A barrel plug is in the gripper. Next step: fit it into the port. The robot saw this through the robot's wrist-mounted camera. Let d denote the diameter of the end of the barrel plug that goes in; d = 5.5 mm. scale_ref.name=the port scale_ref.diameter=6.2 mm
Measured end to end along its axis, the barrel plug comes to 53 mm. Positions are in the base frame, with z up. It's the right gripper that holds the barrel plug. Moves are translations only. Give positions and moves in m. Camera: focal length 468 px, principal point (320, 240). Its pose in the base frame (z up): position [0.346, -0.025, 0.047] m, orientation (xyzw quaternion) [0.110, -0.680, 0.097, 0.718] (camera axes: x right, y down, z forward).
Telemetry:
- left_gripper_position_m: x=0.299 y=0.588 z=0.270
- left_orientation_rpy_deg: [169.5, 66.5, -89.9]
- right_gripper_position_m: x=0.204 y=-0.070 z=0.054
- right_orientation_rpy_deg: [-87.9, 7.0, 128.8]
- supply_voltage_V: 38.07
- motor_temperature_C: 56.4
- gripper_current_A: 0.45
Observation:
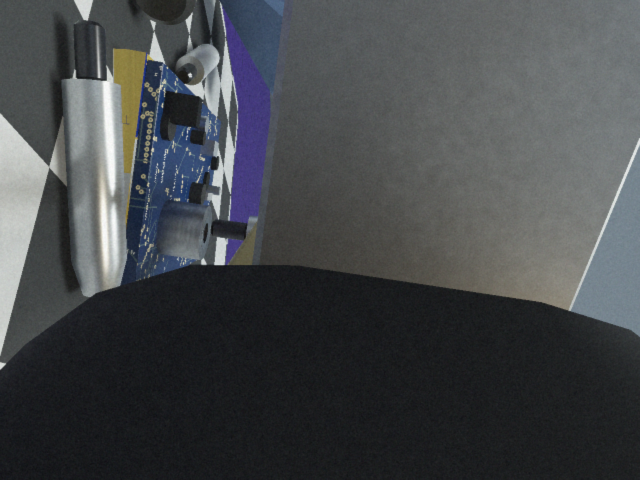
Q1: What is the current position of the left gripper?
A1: x=0.299 y=0.588 z=0.270
